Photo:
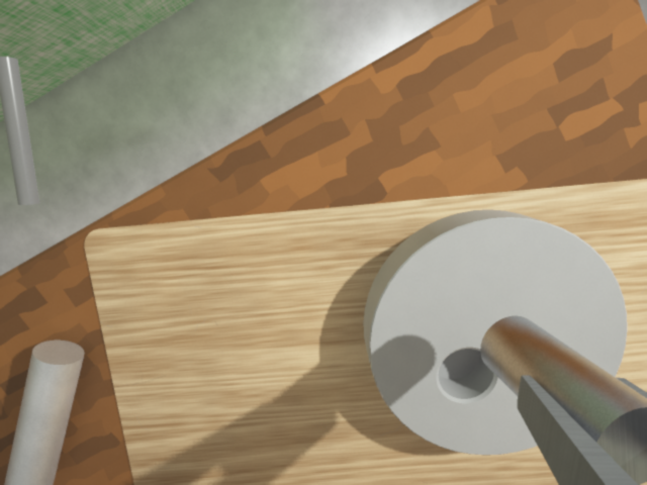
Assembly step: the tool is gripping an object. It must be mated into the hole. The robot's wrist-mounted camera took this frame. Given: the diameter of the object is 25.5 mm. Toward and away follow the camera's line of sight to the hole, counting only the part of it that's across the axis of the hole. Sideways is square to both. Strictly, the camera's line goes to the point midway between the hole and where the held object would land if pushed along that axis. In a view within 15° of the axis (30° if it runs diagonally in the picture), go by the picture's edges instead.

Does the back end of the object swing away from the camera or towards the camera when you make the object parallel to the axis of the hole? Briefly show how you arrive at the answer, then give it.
Tip at [510, 345]
50 mm back along its center line: [606, 423]
If it were straight, that would be at [584, 420]
The difference has a component of 15.9 px away from the camera
At about 2.96 px/mm, that's 15.9 / 2.96 = 5.4 mm
Its back end leans asin(5.4 / 50) = 6° that way, so its tip points towards the camera
Answer: Towards
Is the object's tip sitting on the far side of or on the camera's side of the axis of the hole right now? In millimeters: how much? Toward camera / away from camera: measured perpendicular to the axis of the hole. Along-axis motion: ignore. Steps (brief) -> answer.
Tip at [510, 345], hole at [467, 375]
Gap along the axis ≈ 37.1 mm
Pushed straight in, it lands at [477, 311]
Its miss has a component of 46.9 px towards the camera
Scale that way ≈ 1.85 px/mm
Offset = 46.9 / 1.85 = 25.4 mm
Answer: Camera's side, 25.4 mm
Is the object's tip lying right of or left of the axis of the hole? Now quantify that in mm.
Right, 23.5 mm
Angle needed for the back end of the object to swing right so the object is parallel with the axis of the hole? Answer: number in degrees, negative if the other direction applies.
-5
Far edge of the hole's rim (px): [483, 395]
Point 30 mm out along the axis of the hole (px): [490, 410]
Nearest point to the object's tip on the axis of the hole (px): [496, 420]
